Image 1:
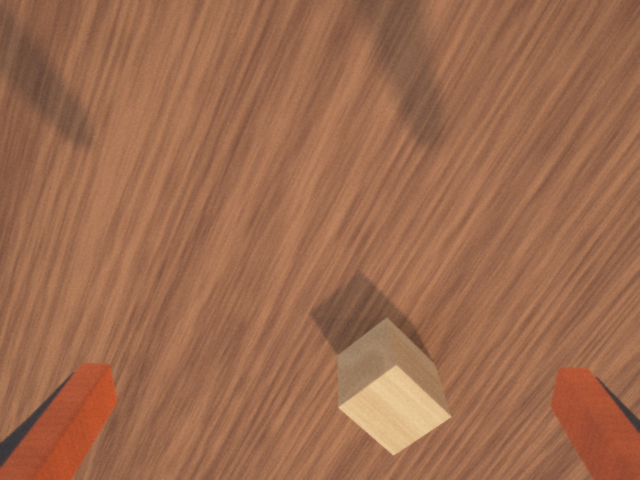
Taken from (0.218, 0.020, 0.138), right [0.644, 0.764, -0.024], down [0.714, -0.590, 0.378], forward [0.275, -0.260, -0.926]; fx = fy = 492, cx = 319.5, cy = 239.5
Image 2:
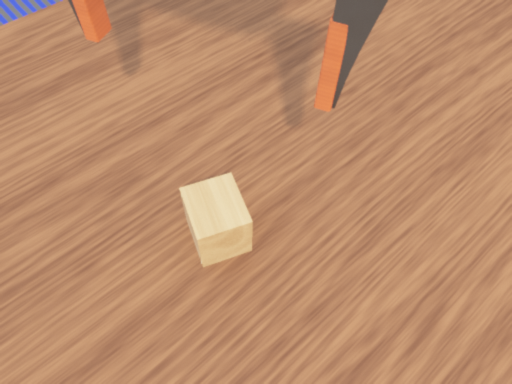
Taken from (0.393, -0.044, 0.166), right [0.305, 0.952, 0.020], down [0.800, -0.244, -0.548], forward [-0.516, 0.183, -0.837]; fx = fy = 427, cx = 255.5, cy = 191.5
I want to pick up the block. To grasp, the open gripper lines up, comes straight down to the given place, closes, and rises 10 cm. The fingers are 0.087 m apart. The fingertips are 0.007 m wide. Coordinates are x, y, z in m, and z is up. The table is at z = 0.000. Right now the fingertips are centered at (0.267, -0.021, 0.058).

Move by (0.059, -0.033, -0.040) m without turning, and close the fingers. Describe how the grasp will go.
The fingers miss it, and close on air.
